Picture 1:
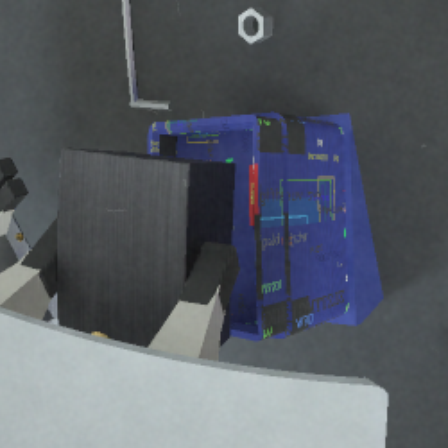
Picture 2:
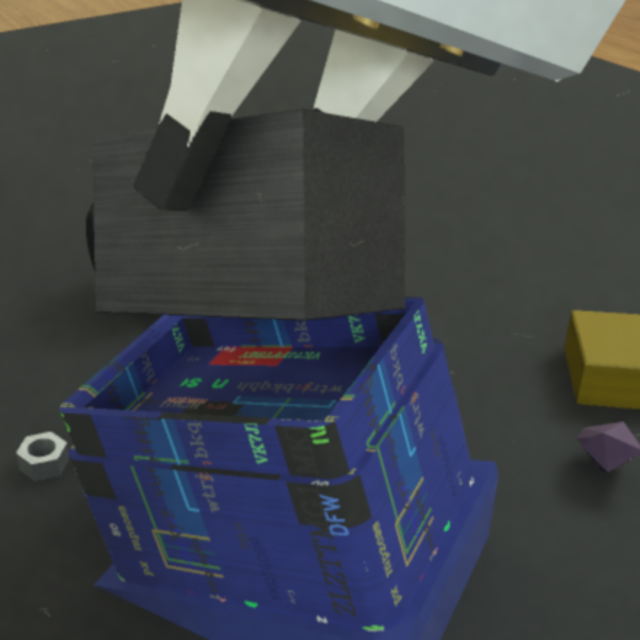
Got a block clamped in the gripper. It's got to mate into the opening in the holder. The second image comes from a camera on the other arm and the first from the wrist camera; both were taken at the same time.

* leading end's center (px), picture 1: x=175, y=245
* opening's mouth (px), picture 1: x=198, y=225
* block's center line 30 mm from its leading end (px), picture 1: x=133, y=259
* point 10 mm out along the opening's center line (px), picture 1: x=177, y=226
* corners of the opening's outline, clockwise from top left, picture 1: x=155, y=134, x=248, y=128, x=253, y=328, x=158, y=306
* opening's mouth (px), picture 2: x=238, y=354
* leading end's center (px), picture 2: x=247, y=310
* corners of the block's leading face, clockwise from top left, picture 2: x=96, y=312, x=205, y=303, x=405, y=309, x=305, y=321
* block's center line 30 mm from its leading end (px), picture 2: x=245, y=176
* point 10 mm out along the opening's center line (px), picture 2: x=226, y=316
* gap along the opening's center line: 11.2 mm
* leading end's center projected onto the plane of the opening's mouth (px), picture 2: x=260, y=354
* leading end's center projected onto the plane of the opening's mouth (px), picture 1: x=199, y=242

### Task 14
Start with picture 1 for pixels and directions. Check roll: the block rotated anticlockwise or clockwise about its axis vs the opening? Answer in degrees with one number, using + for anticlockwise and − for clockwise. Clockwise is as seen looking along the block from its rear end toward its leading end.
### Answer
-5.1

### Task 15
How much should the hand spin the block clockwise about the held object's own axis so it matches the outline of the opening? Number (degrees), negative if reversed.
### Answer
-5.1

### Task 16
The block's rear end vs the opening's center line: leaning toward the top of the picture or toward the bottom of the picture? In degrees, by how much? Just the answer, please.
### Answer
down, 5.6 degrees

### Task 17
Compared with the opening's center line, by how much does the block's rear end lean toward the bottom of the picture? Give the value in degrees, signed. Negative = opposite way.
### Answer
5.6

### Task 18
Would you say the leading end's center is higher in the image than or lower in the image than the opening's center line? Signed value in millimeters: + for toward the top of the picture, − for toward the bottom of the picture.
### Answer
-6.0

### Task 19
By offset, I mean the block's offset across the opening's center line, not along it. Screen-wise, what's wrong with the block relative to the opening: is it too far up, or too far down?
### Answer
It's too far down on the screen.

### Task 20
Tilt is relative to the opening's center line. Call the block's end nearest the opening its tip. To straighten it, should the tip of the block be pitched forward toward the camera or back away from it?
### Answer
The tip should be pitched forward toward the camera.

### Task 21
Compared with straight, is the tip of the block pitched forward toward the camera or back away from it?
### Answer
The tip is pitched back away from the camera.

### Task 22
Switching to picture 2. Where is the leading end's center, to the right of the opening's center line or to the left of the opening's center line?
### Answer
right
